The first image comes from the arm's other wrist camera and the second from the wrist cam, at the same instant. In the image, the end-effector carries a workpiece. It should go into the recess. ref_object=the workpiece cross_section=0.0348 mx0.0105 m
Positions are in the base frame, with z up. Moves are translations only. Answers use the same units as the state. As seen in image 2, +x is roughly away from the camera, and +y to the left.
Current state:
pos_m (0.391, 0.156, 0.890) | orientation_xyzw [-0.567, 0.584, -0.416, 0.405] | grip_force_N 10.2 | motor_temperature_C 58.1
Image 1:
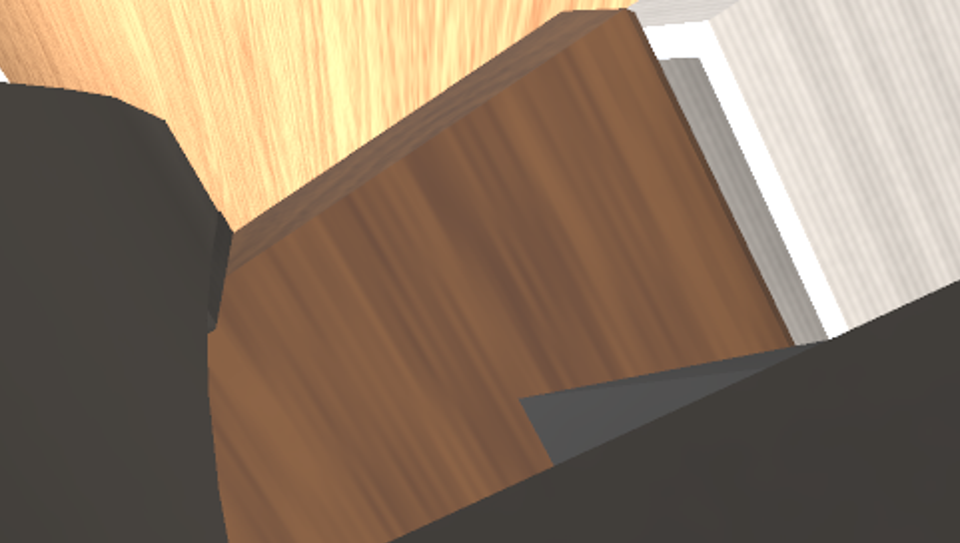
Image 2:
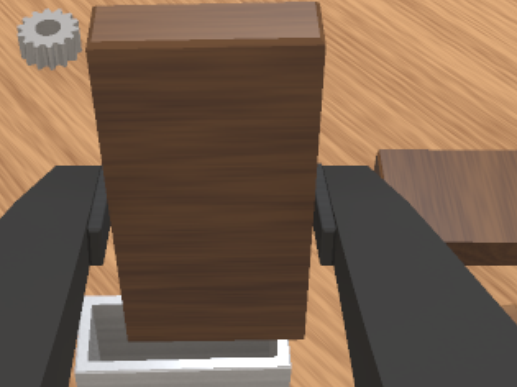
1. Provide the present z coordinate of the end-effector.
0.890 m
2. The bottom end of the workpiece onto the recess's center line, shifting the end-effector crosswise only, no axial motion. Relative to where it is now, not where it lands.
(-0.002, 0.007, 0.000)
